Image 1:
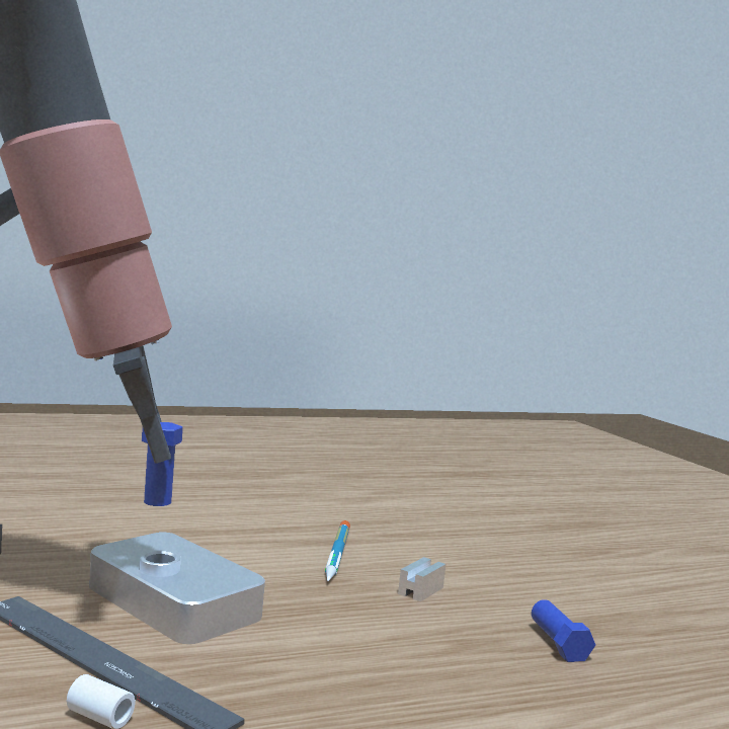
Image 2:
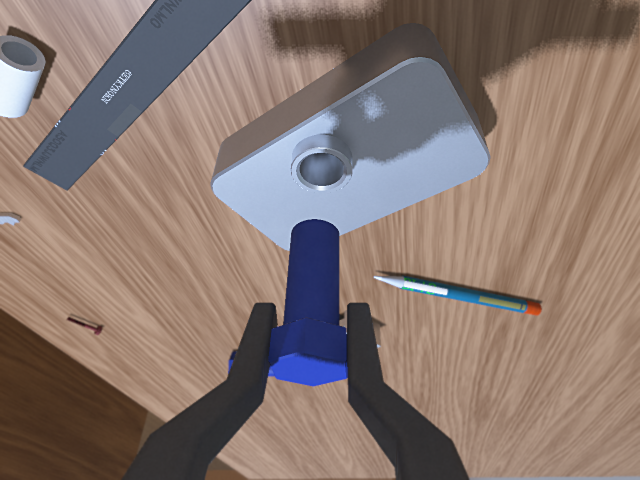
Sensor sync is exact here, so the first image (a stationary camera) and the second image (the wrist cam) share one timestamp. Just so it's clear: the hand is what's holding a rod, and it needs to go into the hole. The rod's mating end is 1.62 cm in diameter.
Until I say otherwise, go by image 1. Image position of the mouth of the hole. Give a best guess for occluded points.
x=160, y=557
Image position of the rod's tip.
x=157, y=502
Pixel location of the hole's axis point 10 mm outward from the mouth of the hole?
x=161, y=541
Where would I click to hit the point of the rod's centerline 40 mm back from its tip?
x=162, y=437
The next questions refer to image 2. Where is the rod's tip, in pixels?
x=315, y=235
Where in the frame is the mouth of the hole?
x=321, y=172
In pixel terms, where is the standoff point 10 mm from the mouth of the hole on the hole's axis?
x=320, y=190
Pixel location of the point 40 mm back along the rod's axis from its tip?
x=310, y=346
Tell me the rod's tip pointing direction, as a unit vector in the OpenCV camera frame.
[0.03, -0.78, 0.63]
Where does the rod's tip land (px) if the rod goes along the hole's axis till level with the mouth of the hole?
x=318, y=164
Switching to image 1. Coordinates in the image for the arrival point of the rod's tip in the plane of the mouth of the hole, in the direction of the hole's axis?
x=154, y=557
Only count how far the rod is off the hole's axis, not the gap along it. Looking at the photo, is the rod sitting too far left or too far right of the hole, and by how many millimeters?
Too far left, 3.9 mm
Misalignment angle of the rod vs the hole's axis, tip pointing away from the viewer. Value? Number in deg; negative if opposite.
0
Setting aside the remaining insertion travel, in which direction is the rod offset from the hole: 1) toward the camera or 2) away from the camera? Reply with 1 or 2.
1
